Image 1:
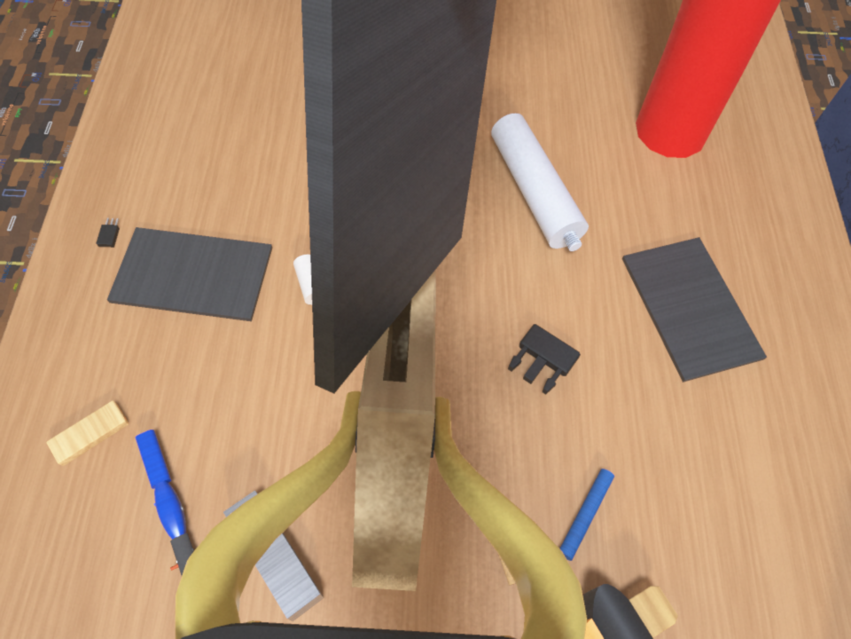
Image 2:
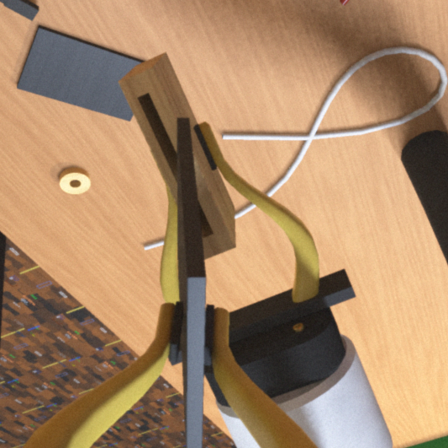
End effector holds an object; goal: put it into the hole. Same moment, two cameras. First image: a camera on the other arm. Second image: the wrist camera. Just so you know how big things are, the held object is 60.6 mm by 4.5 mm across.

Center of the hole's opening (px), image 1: (401, 305)
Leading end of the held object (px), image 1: (397, 302)
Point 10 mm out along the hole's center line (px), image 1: (403, 268)
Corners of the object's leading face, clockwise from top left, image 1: (445, 232), (461, 238), (334, 394), (314, 385)
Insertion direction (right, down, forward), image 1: [-0.08, 0.85, 0.52]
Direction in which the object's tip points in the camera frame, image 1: [-0.08, 0.73, 0.68]
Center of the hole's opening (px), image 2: (176, 168)
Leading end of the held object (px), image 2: (183, 192)
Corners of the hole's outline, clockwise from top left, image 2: (137, 97), (148, 92), (213, 233), (202, 238)
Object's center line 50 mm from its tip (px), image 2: (187, 265)
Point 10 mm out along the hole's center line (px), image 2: (174, 175)
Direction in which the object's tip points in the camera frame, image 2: [-0.07, -0.51, 0.86]
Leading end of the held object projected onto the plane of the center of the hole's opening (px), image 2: (183, 188)
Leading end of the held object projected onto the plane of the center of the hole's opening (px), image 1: (396, 323)
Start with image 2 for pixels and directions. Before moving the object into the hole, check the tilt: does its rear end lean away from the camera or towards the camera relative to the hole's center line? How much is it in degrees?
Away, 9°
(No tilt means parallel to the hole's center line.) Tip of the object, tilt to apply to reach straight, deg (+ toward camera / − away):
-9°
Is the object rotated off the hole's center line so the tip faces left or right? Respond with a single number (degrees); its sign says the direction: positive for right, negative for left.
-7
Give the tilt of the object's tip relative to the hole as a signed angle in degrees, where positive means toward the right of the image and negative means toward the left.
-7°
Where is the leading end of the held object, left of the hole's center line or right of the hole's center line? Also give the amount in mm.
Right, 4 mm
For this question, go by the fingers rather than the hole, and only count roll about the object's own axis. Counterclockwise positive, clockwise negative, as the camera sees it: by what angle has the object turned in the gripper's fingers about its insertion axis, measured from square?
4°
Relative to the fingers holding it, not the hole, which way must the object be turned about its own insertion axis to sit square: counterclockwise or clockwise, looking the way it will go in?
Clockwise
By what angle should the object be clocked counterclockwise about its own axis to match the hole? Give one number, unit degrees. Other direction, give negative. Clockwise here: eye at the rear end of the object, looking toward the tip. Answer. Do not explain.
25
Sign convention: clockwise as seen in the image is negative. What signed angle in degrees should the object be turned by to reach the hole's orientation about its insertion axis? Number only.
25
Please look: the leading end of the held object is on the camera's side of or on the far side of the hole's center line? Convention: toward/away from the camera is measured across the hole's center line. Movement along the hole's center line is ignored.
Far side
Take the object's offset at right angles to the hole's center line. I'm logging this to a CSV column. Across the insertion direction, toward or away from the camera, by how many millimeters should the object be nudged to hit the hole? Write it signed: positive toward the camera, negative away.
7
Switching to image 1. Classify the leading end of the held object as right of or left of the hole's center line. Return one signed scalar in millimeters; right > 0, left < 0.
-1
